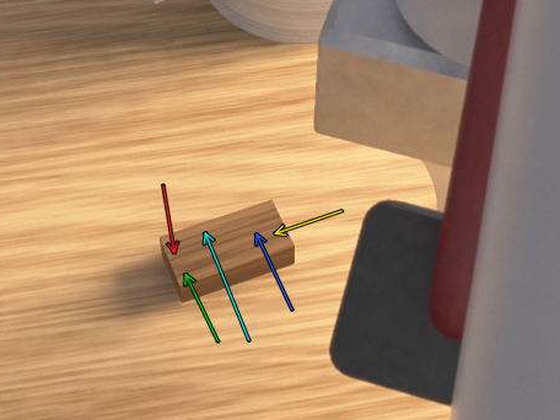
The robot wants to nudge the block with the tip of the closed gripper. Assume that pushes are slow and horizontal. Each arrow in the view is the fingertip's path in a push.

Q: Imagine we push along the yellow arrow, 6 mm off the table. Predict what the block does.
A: It slides along with almost no turn.
